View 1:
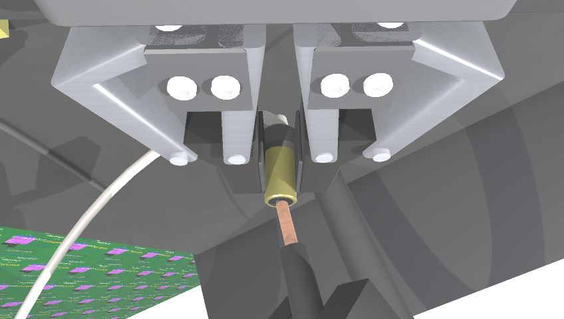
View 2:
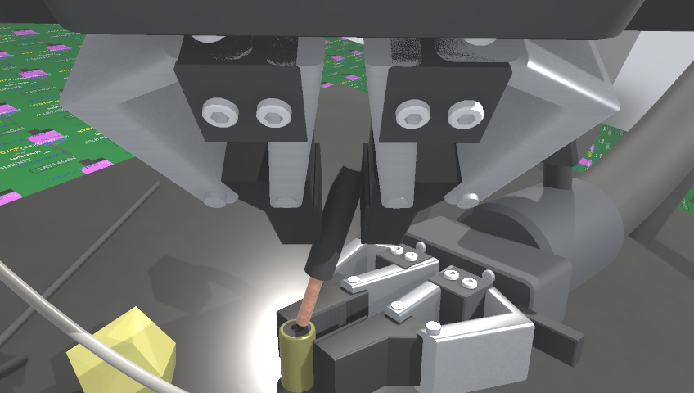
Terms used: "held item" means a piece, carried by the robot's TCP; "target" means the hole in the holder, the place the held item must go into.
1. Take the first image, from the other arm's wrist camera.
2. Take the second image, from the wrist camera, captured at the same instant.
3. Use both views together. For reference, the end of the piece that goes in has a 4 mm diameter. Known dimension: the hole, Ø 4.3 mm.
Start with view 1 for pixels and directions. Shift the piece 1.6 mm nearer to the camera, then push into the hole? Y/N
No. That move goes the wrong way. Tilt the piece's back end 10° to the left and 14° further from the camera, pivoting on its tip. Shift the piece 1.6 mm further from the camera. Then slide it straight in.
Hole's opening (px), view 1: (280, 202)
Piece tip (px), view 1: (281, 202)
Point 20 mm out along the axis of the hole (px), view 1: (282, 261)
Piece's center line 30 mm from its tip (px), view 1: (302, 288)
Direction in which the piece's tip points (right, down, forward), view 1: [-0.20, -0.72, 0.67]
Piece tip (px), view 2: (301, 323)
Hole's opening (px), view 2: (297, 328)
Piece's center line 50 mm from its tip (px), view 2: (352, 171)
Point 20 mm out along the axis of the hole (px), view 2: (295, 268)
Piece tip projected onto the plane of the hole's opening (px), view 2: (301, 326)
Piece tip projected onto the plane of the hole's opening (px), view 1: (281, 200)
